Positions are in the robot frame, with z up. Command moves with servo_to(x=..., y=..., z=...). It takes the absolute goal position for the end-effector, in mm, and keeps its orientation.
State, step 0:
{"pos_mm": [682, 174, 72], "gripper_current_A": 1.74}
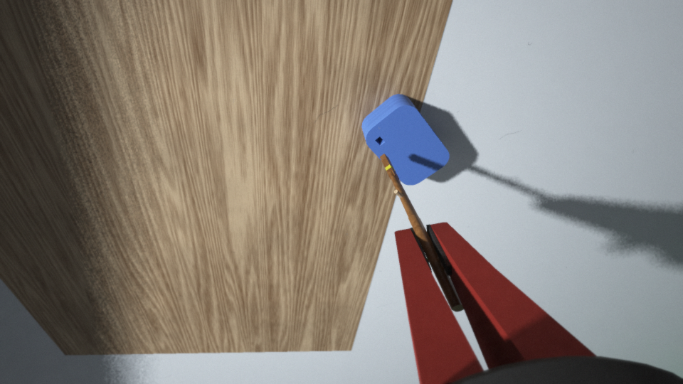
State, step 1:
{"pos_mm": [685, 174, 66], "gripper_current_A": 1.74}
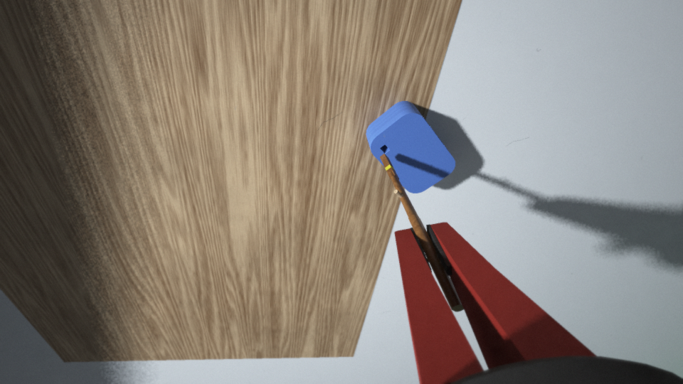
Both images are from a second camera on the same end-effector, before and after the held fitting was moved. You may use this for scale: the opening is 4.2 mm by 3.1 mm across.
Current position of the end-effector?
[685, 174, 66]
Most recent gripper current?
1.74 A
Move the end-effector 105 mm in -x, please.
servo_to(x=580, y=174, z=66)
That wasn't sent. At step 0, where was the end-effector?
[682, 174, 72]
